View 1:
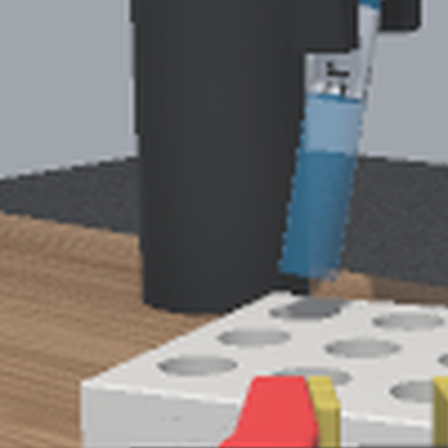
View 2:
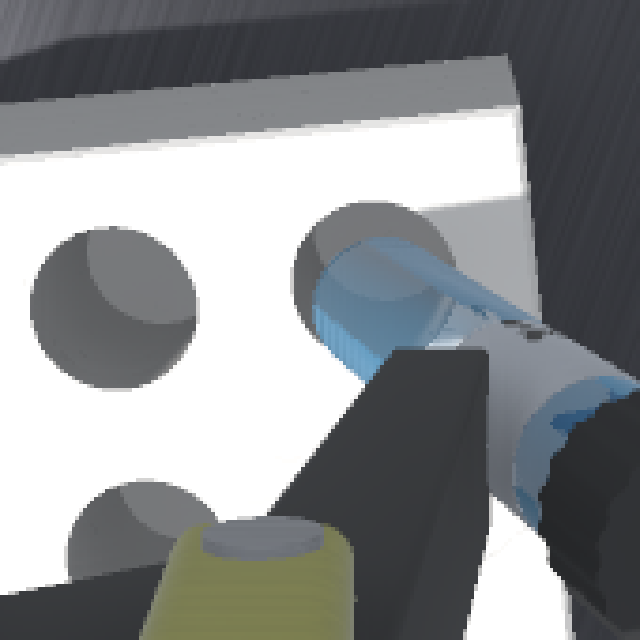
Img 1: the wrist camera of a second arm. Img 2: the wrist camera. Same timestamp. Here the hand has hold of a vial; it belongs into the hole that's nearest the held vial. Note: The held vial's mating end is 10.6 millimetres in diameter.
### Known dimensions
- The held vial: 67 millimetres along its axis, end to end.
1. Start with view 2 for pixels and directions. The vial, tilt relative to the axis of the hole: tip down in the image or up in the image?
Up

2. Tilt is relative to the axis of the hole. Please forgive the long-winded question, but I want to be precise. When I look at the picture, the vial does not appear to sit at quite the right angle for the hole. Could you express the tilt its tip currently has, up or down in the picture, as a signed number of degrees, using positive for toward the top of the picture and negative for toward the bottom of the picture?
+2°

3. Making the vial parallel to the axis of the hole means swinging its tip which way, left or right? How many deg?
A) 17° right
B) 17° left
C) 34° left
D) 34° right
A

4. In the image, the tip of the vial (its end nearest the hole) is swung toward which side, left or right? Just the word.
left
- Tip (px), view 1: [307, 277]
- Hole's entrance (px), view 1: [304, 312]
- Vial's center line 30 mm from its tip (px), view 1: [333, 114]
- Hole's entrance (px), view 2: [374, 282]
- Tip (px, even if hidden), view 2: [378, 302]
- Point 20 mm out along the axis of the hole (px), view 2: [364, 328]
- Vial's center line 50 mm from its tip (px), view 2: [603, 468]
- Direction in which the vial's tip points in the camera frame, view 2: [-0.36, -0.21, 0.91]
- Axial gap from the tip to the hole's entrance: 6.5 mm
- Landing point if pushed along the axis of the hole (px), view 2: [381, 289]
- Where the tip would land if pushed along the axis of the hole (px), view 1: [308, 311]

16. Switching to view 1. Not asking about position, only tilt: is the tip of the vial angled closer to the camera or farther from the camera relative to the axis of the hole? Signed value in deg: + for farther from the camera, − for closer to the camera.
-14

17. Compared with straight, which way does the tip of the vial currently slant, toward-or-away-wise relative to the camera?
Toward the camera
